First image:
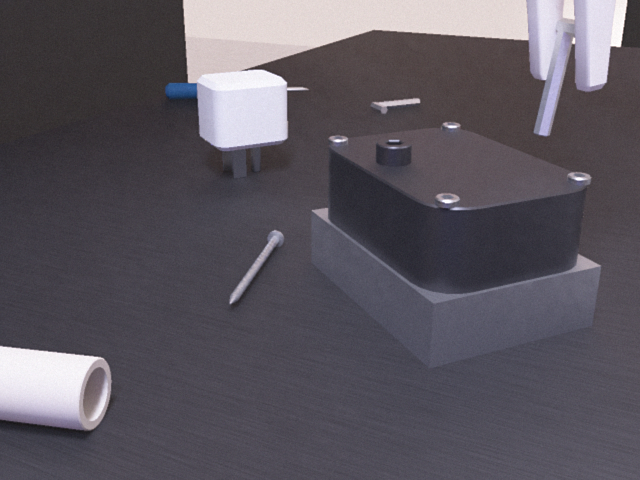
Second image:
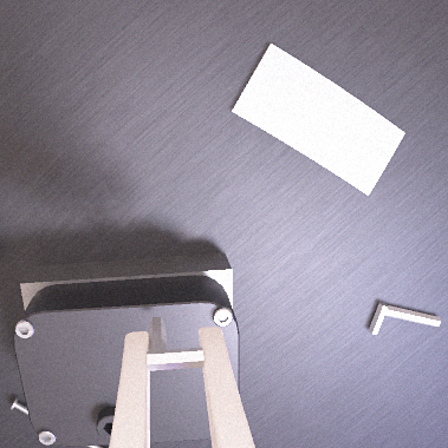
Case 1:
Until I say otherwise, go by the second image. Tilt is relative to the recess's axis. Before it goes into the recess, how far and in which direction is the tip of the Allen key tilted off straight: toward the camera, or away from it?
9° away from the camera
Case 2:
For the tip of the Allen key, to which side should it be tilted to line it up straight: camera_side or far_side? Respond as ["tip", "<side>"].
["tip", "camera_side"]
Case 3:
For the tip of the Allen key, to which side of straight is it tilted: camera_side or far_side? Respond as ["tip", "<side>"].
["tip", "far_side"]
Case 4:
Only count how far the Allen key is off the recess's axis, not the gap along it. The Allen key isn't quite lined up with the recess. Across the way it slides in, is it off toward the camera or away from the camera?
toward
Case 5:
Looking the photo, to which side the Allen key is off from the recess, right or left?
Right
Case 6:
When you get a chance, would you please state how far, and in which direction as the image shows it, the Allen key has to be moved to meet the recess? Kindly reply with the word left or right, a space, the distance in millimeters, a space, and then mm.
left 12.3 mm
